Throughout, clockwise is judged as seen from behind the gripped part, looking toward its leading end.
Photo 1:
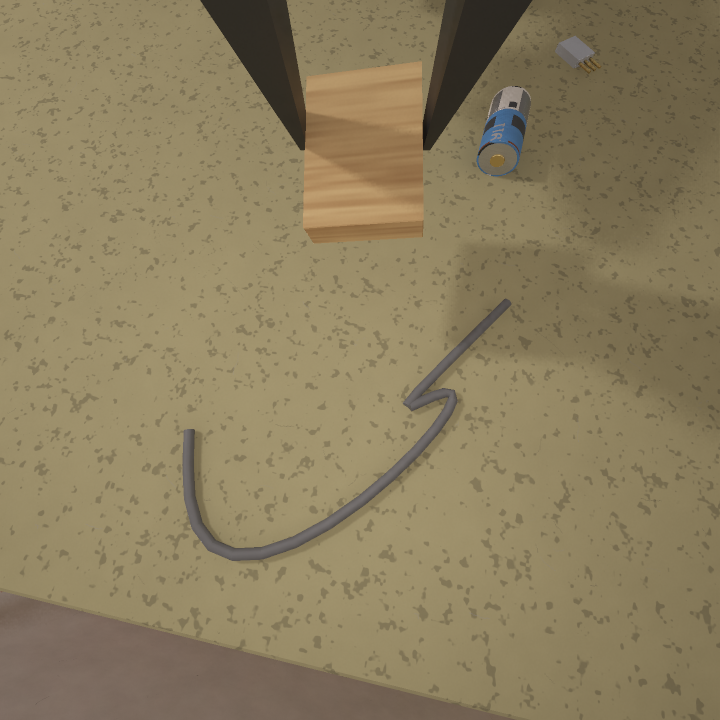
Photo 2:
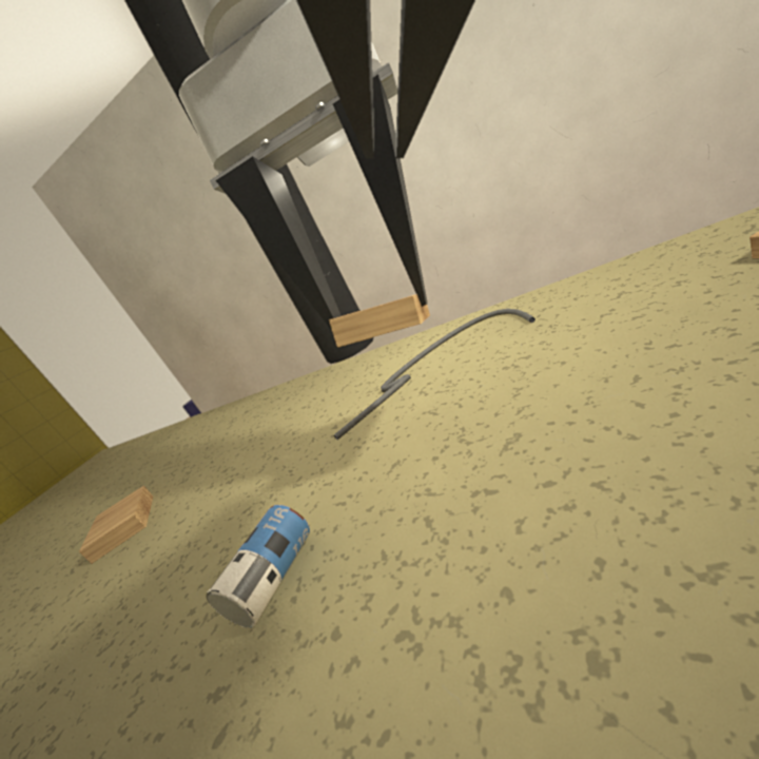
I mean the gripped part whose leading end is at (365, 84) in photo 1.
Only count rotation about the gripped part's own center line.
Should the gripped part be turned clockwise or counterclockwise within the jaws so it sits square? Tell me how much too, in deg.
8° clockwise
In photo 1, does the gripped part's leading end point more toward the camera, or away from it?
Away
